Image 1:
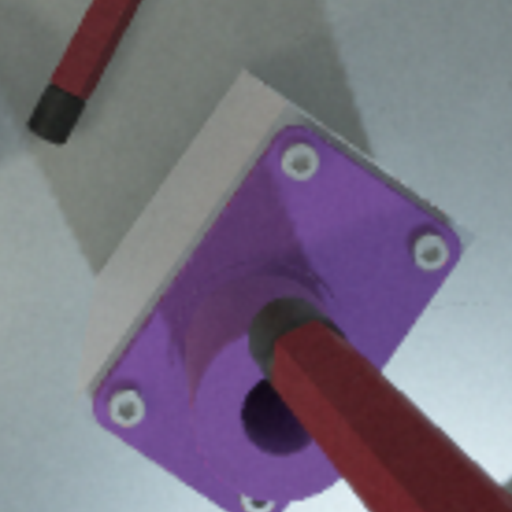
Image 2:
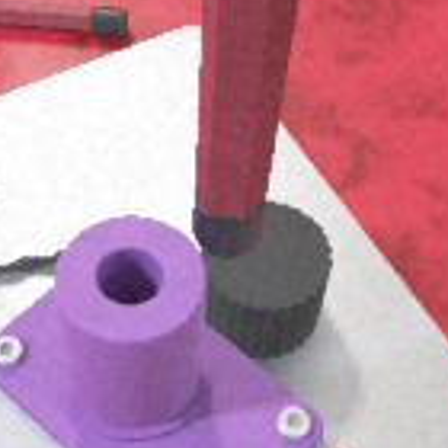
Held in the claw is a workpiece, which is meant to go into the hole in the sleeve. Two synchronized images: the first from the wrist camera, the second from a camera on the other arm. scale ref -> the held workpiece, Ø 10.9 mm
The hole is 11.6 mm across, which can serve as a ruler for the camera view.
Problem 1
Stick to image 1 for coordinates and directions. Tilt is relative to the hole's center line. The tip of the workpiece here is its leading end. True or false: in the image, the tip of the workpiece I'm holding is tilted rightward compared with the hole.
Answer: False
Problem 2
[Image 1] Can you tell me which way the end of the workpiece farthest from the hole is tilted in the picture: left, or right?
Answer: Right
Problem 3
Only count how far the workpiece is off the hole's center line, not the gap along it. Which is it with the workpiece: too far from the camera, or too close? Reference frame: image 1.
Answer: Too close to the camera, 15 mm.
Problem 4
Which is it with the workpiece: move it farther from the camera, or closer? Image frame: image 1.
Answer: Move it farther from the camera, 15 mm.
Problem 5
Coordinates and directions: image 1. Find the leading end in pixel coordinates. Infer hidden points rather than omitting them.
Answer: (286, 335)
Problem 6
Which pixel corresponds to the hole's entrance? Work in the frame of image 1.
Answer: (281, 414)
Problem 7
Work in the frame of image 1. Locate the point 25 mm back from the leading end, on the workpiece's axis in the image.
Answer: (337, 392)
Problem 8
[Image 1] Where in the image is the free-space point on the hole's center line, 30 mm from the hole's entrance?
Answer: (307, 494)
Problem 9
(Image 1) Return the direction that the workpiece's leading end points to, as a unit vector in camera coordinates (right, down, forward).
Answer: [-0.18, 0.00, 0.98]
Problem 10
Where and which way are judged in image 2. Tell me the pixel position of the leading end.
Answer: (226, 230)
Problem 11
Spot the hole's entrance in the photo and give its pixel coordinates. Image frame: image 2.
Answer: (130, 275)
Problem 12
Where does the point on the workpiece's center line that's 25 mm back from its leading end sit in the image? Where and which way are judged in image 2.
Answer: (235, 145)
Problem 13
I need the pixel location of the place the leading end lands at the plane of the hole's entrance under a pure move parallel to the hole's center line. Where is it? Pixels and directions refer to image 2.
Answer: (221, 281)
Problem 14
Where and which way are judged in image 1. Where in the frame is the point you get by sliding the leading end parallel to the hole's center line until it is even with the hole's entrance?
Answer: (275, 308)
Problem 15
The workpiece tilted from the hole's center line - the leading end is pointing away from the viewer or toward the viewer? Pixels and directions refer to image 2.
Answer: Away
